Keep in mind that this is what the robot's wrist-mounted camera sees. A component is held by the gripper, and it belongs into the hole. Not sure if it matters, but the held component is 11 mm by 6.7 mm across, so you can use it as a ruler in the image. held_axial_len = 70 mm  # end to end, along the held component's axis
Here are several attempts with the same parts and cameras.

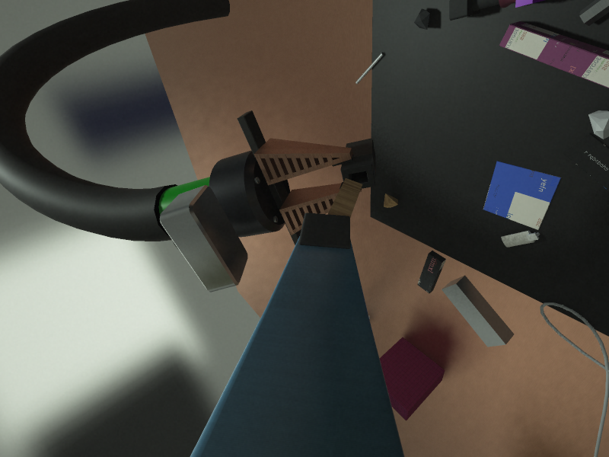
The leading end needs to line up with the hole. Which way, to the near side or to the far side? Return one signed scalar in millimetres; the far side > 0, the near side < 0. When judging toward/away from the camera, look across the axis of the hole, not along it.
4.0
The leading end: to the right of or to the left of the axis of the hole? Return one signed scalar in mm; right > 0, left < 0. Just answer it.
-3.2
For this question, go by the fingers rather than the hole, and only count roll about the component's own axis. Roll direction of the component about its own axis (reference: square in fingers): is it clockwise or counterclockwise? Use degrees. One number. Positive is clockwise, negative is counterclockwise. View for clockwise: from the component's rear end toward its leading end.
13
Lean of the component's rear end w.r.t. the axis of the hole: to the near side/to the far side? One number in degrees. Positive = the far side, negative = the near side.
-1
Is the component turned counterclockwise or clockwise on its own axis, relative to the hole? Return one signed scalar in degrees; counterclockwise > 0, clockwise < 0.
-30
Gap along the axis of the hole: 20.4 mm

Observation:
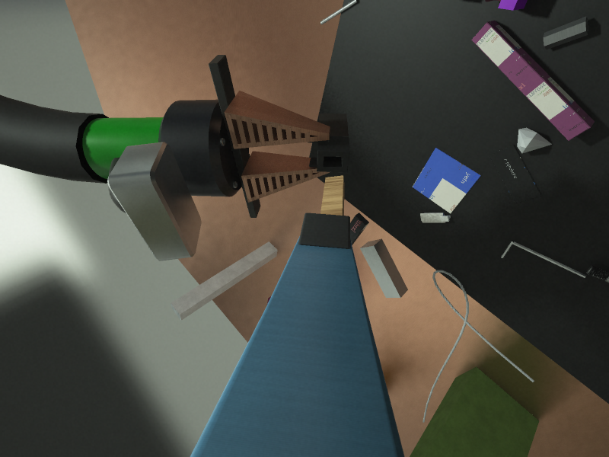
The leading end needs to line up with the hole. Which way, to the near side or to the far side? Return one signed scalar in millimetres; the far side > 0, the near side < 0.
-1.1
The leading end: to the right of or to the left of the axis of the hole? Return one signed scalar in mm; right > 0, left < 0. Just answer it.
1.1
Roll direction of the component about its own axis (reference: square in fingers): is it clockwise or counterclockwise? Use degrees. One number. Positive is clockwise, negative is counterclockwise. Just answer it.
-11
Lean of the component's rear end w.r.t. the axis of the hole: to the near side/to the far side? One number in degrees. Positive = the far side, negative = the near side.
-11
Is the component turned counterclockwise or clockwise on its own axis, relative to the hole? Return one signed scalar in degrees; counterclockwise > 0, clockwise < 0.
11
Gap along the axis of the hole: 19.7 mm

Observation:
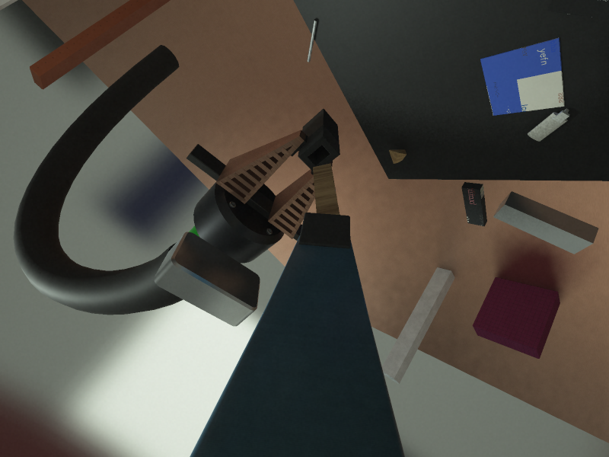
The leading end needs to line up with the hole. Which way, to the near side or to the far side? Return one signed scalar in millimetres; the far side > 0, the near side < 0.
-3.6
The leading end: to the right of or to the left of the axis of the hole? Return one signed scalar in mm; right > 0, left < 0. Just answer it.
2.7
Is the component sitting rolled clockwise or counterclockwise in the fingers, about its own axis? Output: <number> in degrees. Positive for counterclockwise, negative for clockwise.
14
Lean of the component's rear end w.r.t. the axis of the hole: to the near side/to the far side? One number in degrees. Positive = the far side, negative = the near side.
4
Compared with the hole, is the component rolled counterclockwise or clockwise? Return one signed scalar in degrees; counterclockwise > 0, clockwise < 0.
-29
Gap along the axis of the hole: 12.1 mm

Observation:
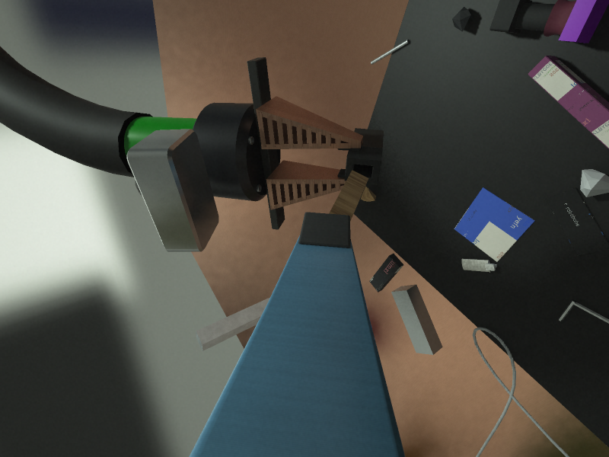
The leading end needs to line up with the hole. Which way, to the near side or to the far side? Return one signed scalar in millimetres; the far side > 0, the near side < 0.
-1.6
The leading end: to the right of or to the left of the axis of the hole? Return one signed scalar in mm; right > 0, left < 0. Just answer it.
-1.7
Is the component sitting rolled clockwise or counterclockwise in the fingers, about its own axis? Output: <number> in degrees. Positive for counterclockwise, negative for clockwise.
-19
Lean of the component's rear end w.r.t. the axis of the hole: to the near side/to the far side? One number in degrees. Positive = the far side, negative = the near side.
2
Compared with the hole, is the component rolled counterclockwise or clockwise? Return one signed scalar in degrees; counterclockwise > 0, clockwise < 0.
-19
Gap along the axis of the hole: 7.4 mm

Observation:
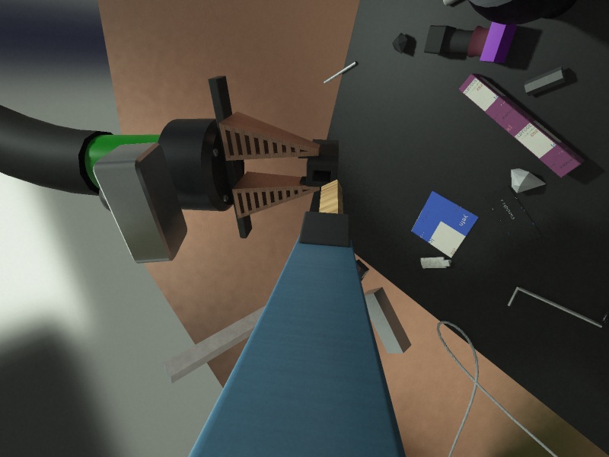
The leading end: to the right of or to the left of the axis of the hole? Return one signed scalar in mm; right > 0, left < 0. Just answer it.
7.2
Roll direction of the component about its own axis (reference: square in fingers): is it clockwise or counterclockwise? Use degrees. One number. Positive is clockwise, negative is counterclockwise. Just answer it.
-30
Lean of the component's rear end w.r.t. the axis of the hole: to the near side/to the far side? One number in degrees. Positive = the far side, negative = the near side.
-2
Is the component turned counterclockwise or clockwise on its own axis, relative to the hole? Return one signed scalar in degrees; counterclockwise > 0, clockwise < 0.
30
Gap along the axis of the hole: 15.7 mm

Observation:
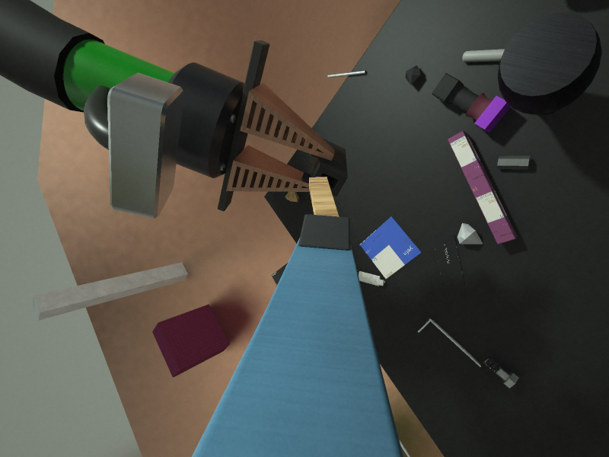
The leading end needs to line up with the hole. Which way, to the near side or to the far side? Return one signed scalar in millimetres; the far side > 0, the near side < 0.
7.1
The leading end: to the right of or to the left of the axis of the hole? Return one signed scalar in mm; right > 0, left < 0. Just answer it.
-6.7
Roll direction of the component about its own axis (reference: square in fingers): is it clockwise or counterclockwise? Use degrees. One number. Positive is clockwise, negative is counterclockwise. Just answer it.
-1
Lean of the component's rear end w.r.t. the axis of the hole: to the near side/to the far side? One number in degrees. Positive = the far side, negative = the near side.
-1
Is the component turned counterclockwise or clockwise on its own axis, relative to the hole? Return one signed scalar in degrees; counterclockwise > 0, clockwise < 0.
24
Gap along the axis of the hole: 16.2 mm

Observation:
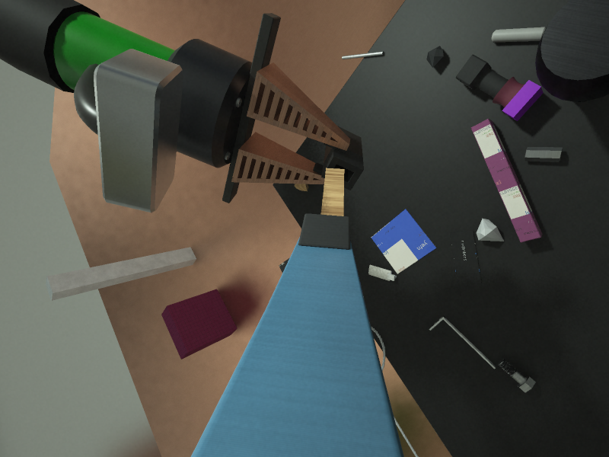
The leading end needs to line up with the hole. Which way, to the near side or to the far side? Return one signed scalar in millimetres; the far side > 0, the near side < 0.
1.6
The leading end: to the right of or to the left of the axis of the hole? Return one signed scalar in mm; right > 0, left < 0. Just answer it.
-4.6
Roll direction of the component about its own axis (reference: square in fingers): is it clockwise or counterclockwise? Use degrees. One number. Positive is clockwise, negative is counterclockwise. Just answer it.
0
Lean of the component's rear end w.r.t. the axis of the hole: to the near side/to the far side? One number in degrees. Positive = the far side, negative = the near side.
3
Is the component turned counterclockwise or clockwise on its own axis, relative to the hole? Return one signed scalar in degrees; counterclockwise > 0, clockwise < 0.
23
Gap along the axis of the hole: 3.1 mm
